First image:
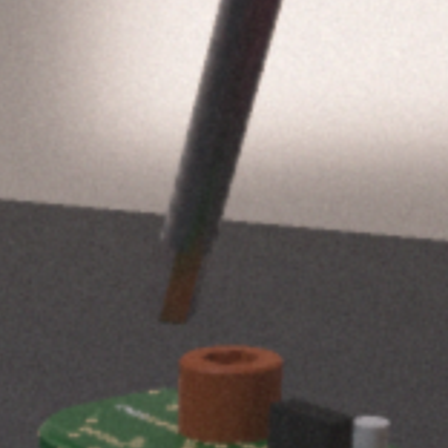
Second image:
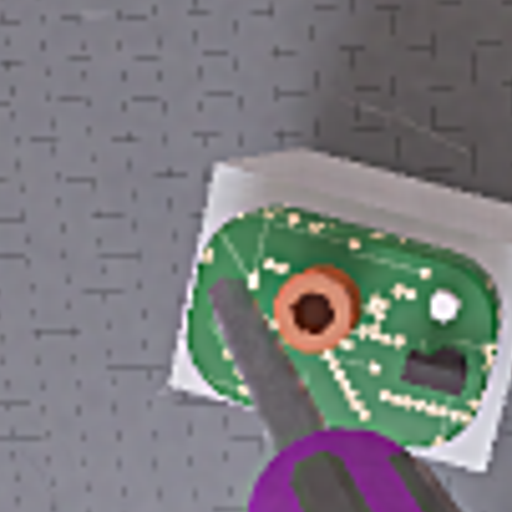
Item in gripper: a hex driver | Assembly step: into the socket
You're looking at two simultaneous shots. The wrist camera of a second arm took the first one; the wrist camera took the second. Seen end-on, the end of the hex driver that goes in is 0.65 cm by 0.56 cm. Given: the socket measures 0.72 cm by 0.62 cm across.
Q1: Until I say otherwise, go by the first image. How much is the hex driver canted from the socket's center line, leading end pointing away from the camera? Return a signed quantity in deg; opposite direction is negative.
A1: 18
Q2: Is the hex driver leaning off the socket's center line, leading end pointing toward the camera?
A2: no
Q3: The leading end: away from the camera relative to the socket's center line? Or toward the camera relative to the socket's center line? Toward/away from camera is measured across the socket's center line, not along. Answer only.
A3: away
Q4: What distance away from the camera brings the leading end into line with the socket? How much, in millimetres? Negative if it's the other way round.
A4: -10
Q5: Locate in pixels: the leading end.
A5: (168, 313)
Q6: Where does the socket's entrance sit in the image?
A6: (231, 357)
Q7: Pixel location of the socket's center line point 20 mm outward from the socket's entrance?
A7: (238, 181)
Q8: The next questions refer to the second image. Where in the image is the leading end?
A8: (228, 295)
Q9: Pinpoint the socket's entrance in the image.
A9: (312, 313)
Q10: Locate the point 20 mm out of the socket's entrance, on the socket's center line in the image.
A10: (284, 334)
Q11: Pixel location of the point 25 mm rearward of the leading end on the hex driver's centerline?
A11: (251, 340)
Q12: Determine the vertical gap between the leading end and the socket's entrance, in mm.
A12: 3
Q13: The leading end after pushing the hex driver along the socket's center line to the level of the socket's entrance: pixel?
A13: (233, 292)
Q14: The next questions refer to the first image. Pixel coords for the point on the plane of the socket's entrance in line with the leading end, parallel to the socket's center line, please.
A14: (168, 338)
